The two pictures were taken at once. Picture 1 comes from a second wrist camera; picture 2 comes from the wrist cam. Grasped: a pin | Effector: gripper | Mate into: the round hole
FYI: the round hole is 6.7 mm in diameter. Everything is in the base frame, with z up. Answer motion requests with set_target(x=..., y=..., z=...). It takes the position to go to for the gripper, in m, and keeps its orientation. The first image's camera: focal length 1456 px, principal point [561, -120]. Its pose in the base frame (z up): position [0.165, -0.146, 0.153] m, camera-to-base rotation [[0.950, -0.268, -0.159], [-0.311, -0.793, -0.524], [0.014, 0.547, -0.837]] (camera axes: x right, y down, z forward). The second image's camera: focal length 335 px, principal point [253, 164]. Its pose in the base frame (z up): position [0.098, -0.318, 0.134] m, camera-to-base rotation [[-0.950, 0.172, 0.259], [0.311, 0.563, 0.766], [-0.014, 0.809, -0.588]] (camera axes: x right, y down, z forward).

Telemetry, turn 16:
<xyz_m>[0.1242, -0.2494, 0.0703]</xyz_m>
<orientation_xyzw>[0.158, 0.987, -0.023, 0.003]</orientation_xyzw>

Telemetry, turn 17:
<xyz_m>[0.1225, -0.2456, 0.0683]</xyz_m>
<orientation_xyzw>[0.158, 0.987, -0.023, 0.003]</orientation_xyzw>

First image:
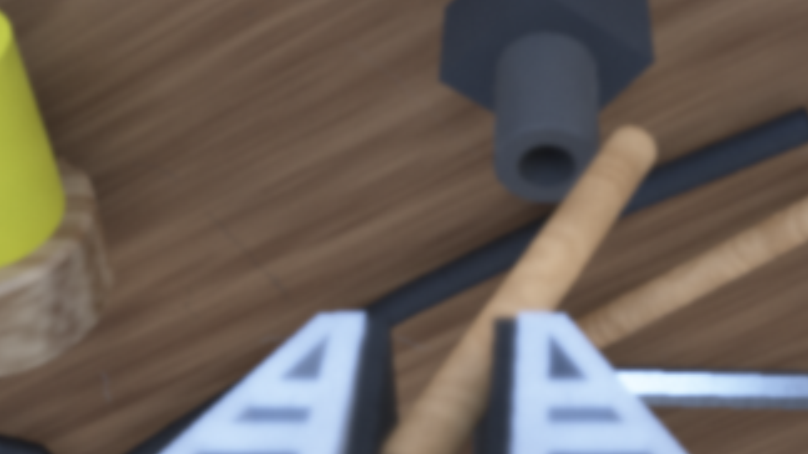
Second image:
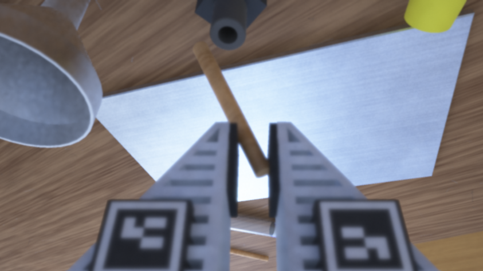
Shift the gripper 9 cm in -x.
set_target(x=0.0325, y=-0.2456, z=0.0683)
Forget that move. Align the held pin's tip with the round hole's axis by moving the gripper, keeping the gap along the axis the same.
set_target(x=0.1120, y=-0.2464, z=0.0683)
